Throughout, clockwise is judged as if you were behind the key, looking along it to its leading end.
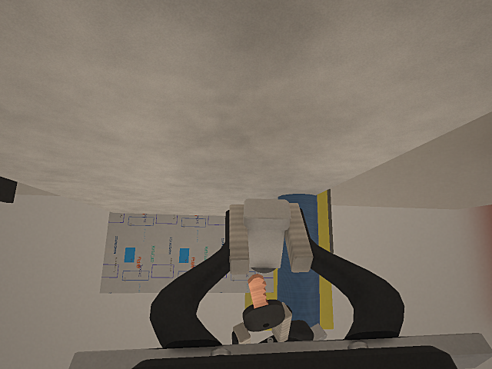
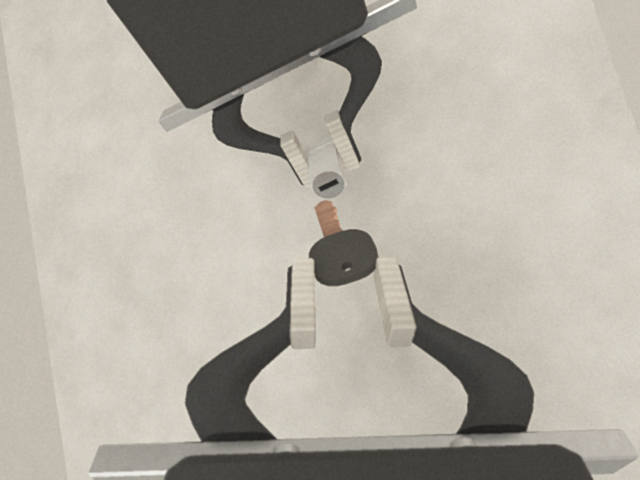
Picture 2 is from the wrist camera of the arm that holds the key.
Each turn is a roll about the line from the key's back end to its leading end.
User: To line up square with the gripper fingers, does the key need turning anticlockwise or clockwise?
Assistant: Clockwise
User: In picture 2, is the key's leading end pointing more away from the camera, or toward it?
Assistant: Away
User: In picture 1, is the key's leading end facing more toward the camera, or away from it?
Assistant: Toward
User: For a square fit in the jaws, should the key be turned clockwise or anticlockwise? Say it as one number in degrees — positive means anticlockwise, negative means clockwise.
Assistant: -16
